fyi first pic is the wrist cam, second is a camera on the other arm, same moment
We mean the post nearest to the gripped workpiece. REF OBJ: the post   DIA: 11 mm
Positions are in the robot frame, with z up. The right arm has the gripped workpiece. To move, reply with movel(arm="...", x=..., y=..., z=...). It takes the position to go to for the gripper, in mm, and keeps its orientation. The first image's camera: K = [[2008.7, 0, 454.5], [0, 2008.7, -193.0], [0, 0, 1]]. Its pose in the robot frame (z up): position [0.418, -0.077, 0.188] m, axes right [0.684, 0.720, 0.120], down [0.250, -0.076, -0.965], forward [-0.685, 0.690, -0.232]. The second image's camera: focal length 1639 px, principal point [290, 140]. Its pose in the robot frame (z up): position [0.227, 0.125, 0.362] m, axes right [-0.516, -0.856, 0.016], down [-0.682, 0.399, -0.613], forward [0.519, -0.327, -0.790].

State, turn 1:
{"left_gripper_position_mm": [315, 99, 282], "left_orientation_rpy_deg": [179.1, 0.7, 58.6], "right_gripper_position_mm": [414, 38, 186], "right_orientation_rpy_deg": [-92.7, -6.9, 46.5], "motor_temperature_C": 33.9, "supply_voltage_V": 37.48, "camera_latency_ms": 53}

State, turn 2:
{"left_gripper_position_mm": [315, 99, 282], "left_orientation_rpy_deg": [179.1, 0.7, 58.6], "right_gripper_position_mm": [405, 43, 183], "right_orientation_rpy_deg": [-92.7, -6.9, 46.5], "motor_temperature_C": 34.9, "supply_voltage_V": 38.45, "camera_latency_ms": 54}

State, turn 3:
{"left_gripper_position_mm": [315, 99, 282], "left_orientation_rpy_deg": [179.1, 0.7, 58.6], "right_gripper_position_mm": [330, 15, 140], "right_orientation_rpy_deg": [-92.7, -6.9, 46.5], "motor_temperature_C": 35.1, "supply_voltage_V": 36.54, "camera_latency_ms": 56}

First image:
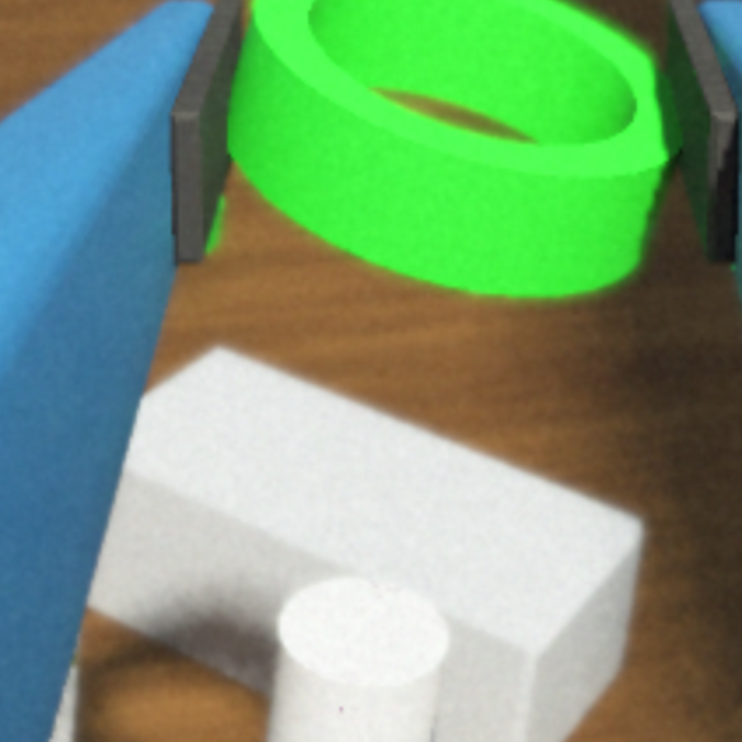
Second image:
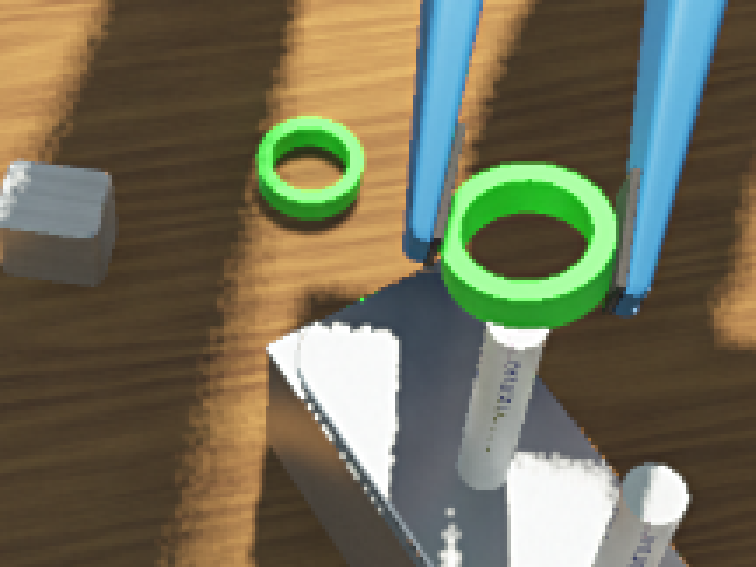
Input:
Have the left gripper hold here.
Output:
movel(arm="left", x=315, y=99, z=282)

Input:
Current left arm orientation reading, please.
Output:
[179.1, 0.7, 58.6]

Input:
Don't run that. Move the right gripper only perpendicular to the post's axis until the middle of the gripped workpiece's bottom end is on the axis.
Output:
movel(arm="right", x=334, y=9, z=140)
